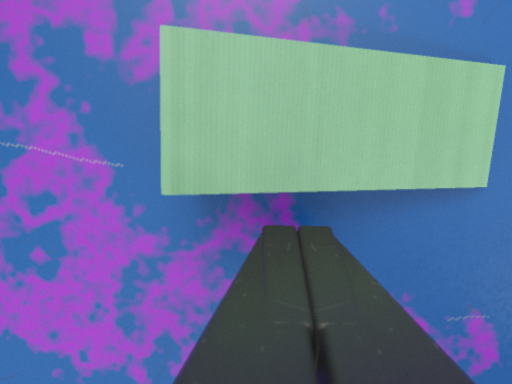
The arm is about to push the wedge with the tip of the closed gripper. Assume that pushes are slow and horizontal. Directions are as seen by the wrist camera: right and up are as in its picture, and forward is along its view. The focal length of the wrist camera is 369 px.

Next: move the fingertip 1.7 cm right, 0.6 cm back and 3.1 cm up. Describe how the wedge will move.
It slides, and turns counterclockwise by about 25° (seen from above).

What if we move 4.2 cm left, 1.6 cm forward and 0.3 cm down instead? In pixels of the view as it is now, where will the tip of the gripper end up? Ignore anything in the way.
[154, 248]

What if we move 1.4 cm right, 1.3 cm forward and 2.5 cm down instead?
[338, 323]
